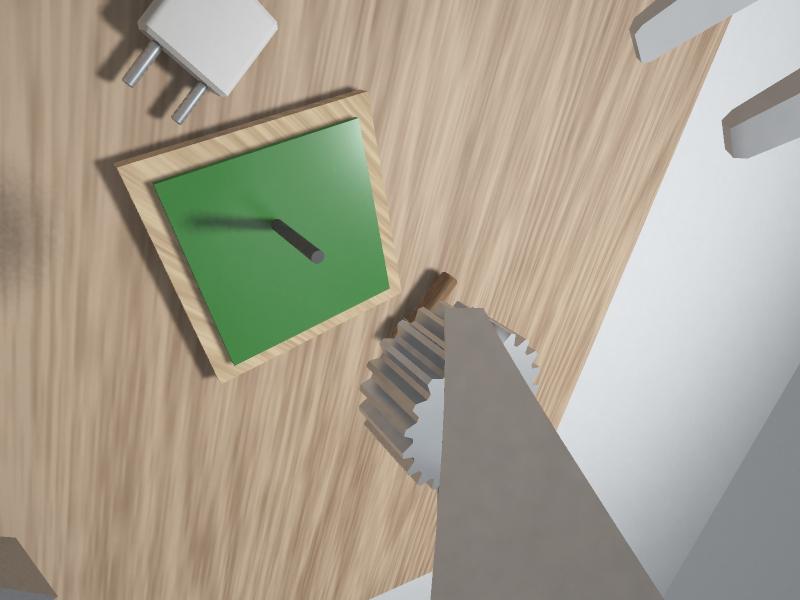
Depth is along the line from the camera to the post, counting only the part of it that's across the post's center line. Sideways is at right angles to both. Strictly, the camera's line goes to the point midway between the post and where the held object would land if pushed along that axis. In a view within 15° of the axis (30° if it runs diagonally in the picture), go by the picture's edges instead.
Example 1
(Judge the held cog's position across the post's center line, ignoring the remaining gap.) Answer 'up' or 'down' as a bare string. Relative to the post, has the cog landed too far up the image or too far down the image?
down

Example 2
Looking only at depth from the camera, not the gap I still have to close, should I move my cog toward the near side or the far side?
Toward the near side.
